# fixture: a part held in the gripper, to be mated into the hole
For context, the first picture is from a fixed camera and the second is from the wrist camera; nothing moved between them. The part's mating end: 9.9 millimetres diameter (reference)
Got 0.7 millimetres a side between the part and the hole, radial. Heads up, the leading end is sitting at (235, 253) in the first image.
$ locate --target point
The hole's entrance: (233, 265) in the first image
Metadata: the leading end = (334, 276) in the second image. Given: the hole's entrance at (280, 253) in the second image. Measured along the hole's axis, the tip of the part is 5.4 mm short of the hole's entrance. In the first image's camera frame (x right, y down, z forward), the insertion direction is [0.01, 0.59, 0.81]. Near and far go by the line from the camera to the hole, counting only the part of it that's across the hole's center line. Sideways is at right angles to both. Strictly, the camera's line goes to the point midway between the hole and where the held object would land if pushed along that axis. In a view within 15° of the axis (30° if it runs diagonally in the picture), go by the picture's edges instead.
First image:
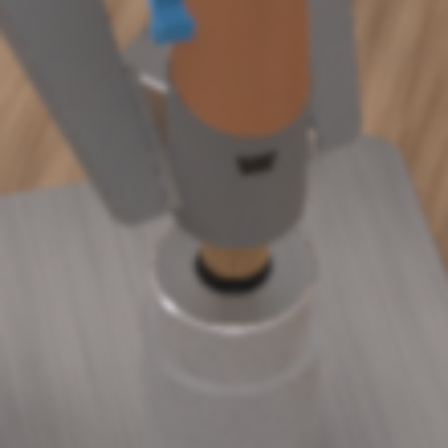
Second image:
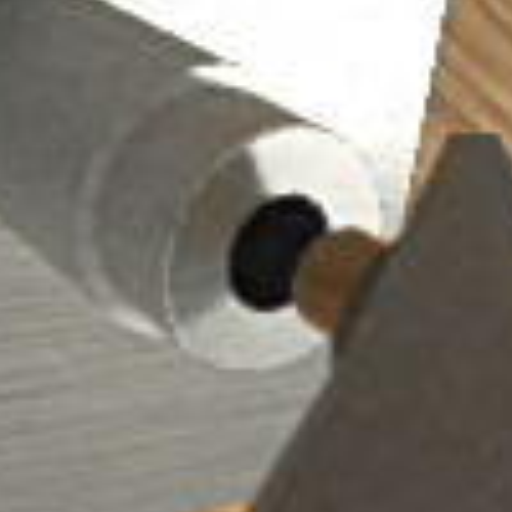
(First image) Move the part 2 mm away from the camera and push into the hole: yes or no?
Yes. It's already straight, so go ahead.
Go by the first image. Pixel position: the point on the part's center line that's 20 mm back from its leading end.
(237, 159)
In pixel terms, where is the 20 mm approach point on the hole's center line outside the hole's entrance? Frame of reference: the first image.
(234, 174)
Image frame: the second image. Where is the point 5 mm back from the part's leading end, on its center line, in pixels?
(369, 297)
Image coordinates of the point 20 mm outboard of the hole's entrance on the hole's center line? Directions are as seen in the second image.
(424, 341)
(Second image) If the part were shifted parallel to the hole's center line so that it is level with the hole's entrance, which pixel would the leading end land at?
(298, 254)
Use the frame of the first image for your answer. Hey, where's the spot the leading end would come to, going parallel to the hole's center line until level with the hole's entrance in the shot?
(234, 276)
